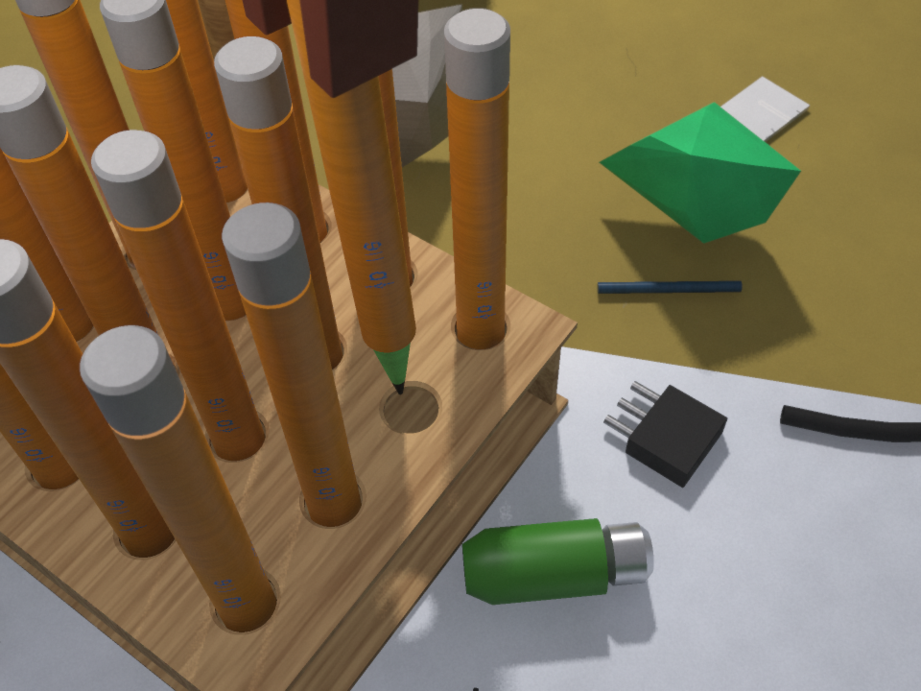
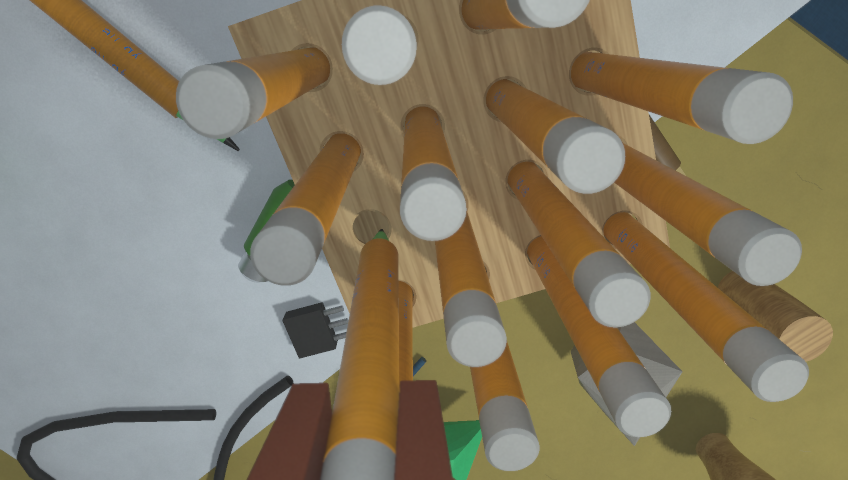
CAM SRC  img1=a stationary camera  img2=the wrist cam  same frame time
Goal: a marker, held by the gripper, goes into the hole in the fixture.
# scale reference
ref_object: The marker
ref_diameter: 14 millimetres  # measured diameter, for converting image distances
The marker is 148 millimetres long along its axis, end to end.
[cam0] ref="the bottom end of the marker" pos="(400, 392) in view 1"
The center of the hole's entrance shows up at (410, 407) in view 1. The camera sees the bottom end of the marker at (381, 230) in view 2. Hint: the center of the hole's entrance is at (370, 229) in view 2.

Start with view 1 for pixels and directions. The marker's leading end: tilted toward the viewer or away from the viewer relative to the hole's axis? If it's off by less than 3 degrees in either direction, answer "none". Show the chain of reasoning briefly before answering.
Leading end at (400, 392)
50 mm back along its center line: (379, 279)
If it were straight, that would be at (385, 279)
The difference has a component of 1.6 px away from the viewer
At about 3.25 px/mm, that's 1.6 / 3.25 = 0.5 mm
Its back end leans asin(0.5 / 50) = 1° that way, so its leading end points toward the viewer
=> none
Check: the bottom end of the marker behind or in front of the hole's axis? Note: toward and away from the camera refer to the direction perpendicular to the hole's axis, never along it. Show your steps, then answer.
View 1: leading end at (400, 392), hole at (410, 407)
View 2: leading end at (381, 230), hole at (370, 229)
Let g be the gap along the axis, d the offset away from view 1's camera, and s the offset to the right in view 1
s ≈ -2.3 mm
In view 1 it looks 4.4 mm out along the axis: 0.53 g + 0.85 d + 0.01 s = 4.4
In view 2 it looks 4.6 mm across the axis (right is positive): 0.96 d - 0.28 s = 4.6
Solving: g = 1.7 mm, d = 4.1 mm
=> Behind
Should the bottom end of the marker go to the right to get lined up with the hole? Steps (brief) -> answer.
Leading end at (400, 392), hole at (410, 407)
Gap along the axis ≈ 1.7 mm
Pushed straight in, it lands at (400, 395)
Its miss has a component of 8.4 px to the left
Scale that way ≈ 3.6 px/mm
Offset = 8.4 / 3.6 = 2.3 mm
=> Yes
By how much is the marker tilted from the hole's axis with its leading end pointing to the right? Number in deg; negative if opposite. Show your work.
Leading end at (400, 392)
50 mm back along its center line: (379, 279)
If it were straight, that would be at (385, 279)
The difference has a component of 6.6 px to the left
At about 4.19 px/mm, that's 6.6 / 4.19 = 1.6 mm
Its back end leans asin(1.6 / 50) = 2° that way, so its leading end points to the right
=> 2
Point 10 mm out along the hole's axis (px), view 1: (408, 387)
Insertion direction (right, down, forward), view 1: [0.02, 0.58, 0.81]
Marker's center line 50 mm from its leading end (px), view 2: (377, 279)
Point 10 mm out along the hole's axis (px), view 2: (368, 237)
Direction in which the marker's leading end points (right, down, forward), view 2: [-0.05, -0.34, 0.94]
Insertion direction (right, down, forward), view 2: [-0.03, -0.37, 0.93]
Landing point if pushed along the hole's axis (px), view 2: (381, 228)
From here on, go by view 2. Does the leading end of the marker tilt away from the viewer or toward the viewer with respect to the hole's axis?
Away
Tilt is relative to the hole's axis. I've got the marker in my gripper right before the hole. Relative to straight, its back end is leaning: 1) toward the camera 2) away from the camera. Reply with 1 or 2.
1
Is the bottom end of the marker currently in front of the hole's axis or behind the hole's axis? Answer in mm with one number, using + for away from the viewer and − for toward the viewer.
-0.9
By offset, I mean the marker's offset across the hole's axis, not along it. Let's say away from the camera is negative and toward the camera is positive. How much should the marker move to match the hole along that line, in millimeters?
-0.9 mm
